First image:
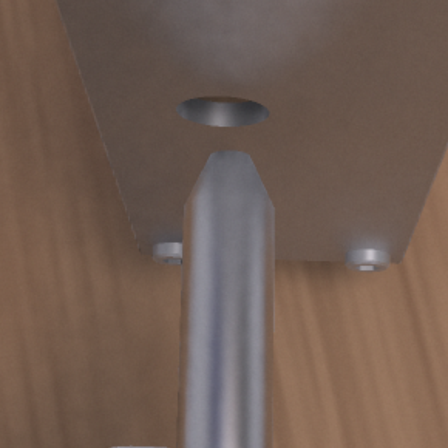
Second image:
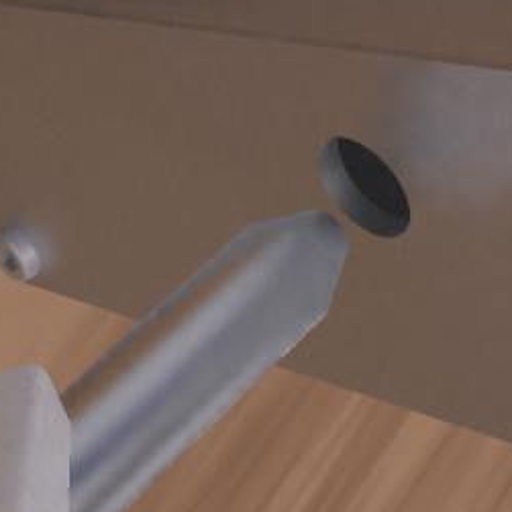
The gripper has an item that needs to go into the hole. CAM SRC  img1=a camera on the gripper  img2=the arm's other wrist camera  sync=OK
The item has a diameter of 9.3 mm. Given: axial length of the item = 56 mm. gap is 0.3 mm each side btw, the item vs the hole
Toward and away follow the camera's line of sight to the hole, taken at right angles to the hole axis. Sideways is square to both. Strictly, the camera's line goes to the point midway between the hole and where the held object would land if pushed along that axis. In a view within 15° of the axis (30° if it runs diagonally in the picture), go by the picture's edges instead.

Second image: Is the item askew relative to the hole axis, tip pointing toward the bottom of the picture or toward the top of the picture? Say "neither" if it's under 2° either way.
neither

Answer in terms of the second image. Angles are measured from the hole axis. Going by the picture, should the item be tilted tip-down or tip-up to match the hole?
tip-down

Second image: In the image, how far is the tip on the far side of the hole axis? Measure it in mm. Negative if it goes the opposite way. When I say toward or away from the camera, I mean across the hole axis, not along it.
1

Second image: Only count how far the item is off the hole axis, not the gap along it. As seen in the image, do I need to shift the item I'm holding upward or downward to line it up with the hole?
upward

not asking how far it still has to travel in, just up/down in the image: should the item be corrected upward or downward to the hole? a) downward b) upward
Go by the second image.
b
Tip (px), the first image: (230, 156)
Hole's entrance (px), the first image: (222, 111)
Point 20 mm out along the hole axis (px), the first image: (213, 301)
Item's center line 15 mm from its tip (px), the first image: (227, 300)
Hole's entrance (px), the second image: (362, 187)
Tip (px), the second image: (328, 230)
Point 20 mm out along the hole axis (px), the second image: (196, 332)
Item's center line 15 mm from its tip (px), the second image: (204, 346)
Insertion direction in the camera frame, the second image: [0.70, -0.48, 0.53]
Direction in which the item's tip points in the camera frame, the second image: [0.69, -0.50, 0.53]
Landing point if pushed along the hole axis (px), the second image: (366, 197)
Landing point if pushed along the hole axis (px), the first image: (232, 112)

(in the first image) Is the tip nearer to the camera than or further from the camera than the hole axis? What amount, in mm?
0 mm
